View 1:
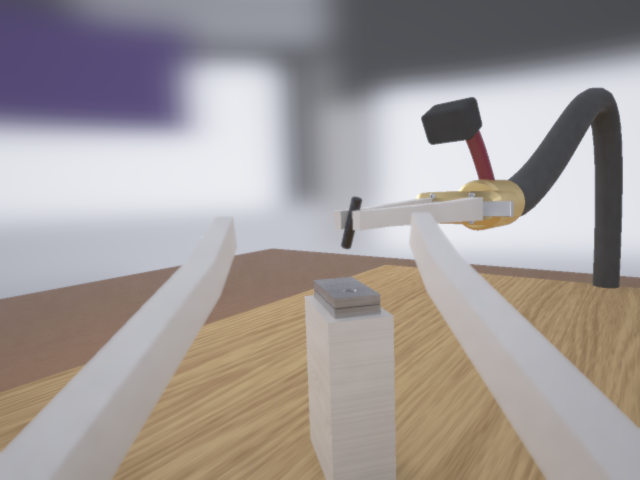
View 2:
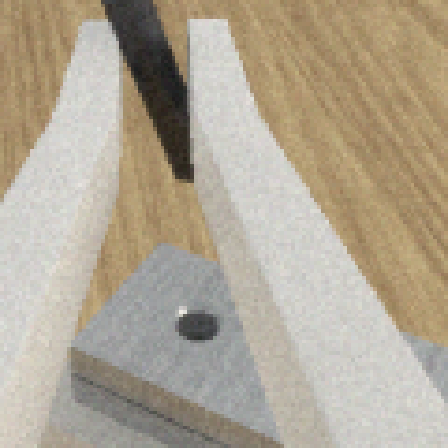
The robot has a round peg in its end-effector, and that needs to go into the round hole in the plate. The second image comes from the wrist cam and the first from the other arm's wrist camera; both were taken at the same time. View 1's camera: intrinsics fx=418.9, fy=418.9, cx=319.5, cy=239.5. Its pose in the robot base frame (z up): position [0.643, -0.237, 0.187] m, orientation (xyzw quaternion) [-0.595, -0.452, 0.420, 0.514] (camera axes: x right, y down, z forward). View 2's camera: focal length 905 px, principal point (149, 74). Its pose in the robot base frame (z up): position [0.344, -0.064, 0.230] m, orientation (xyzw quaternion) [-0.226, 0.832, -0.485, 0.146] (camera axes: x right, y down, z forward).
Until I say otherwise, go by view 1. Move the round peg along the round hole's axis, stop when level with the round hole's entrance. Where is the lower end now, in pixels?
(346, 291)

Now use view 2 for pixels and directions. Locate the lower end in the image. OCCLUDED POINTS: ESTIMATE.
(195, 171)

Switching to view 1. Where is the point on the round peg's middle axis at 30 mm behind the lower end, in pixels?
(356, 201)

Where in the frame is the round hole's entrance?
(349, 290)

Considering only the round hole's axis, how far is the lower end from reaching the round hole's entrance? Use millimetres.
27.8 mm

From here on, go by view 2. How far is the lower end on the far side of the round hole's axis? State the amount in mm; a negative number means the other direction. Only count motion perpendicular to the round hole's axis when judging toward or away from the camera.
2.9

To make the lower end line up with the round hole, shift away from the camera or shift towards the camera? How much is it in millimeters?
towards, 2.9 mm

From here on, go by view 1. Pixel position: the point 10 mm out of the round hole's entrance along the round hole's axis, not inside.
(349, 275)

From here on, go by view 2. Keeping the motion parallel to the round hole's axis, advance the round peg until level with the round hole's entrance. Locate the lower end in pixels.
(195, 309)

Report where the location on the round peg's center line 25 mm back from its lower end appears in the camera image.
(138, 31)

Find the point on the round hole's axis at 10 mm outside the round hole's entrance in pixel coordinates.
(198, 275)

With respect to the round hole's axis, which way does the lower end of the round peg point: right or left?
right

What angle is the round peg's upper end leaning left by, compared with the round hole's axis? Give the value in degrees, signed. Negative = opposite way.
18

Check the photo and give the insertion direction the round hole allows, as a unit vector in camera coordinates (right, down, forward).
[0.02, 0.87, 0.49]

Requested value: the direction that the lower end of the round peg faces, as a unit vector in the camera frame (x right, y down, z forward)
[0.34, 0.82, 0.46]

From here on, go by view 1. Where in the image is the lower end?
(345, 247)

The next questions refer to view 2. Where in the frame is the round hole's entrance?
(198, 322)

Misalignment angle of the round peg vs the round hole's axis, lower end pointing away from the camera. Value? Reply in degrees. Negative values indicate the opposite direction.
1

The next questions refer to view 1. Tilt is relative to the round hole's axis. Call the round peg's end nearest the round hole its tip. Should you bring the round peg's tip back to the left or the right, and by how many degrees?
The right, 14°

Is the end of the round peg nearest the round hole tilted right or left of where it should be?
left
